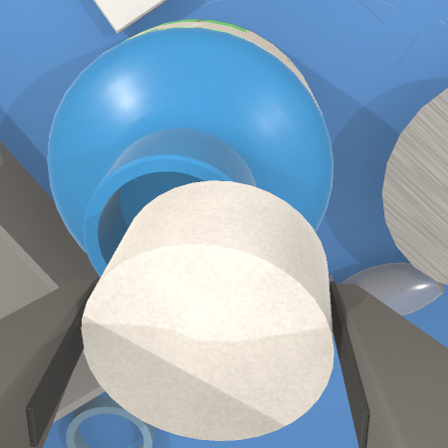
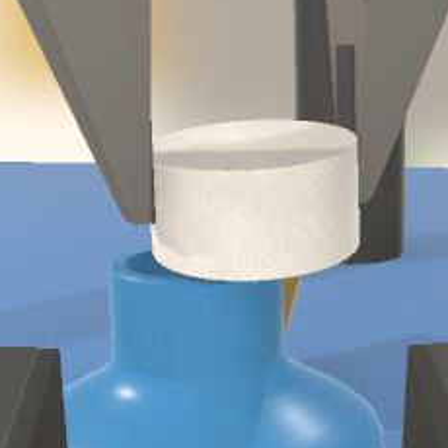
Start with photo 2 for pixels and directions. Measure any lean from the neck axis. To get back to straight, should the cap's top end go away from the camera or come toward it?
Away
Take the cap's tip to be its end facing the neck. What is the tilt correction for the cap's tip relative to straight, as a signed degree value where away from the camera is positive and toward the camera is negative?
-7°
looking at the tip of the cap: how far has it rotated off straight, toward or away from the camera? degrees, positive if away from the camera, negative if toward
+7°
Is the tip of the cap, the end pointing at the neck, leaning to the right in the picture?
Yes
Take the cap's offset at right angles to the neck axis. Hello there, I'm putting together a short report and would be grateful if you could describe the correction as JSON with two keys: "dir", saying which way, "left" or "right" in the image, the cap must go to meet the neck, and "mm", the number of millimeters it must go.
{"dir": "left", "mm": 12}
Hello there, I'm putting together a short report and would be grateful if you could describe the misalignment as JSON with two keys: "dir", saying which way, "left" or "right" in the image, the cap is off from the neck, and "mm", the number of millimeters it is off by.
{"dir": "right", "mm": 12}
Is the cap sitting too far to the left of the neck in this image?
No
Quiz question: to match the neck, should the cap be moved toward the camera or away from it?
Away from it
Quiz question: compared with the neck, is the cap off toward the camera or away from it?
Toward it
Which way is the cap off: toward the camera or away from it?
Toward the camera, 1 mm.
